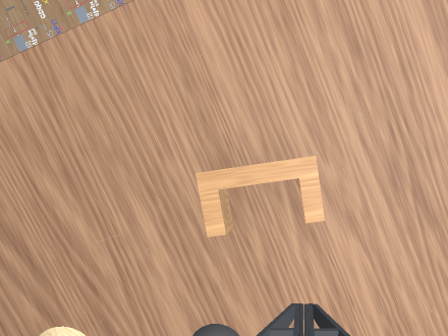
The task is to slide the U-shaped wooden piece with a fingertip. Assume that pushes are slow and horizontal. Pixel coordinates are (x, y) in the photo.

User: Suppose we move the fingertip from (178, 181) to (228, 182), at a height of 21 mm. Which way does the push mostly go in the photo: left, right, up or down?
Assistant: right

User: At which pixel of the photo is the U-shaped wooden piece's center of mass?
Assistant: (261, 187)

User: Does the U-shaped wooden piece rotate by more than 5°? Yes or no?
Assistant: No
